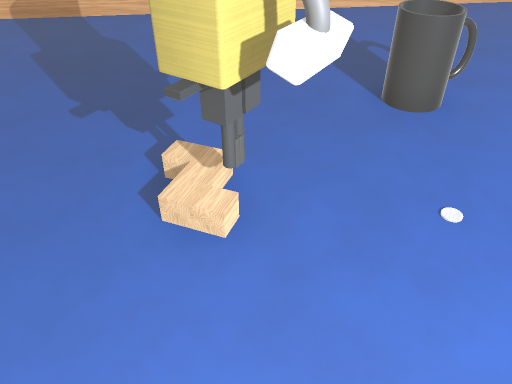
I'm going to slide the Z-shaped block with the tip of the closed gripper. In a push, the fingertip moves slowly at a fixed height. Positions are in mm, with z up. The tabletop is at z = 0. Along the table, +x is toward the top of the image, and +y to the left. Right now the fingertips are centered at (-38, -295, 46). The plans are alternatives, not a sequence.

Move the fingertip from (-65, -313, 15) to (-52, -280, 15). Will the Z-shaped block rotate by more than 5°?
Yes

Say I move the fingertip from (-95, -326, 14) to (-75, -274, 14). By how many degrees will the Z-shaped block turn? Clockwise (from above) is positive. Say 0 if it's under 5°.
12

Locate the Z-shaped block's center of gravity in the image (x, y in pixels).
(198, 184)

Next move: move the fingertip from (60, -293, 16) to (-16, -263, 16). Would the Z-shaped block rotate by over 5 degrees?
No

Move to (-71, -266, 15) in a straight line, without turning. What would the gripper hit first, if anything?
The Z-shaped block
